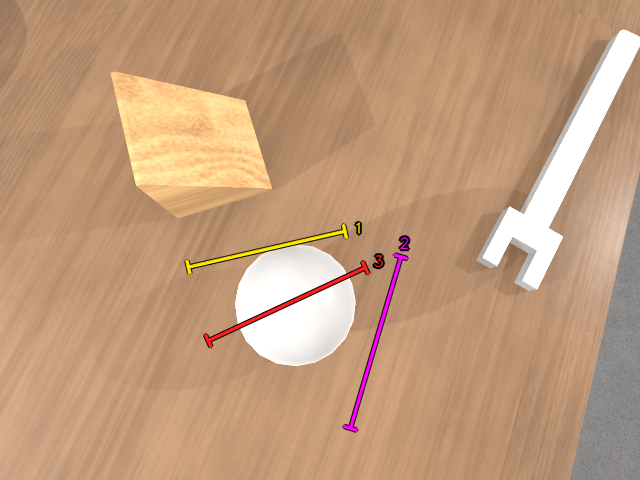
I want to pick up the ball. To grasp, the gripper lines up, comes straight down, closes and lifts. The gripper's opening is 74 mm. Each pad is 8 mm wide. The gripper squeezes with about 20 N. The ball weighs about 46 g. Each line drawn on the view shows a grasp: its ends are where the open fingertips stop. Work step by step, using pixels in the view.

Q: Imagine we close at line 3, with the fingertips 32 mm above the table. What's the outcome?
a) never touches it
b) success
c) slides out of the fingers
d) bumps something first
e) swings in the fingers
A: Open fingertips: [208, 340] and [365, 267]
Way in: clear.
The fingers overlap it by 21 mm from their tips.
Width at the pads: 50 mm
Once gripped, the pads press on it about 10° from head-on.
Weight: about 46 g
Center of mass: [295, 303], 1 mm horizontally from the middle of where it's gripped
The pads can hold that.
Answer: b
